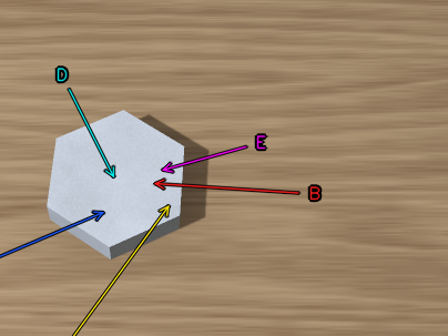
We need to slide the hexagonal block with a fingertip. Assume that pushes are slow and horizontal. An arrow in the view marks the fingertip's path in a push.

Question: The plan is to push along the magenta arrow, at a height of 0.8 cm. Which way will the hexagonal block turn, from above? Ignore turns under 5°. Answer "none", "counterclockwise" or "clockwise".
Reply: none
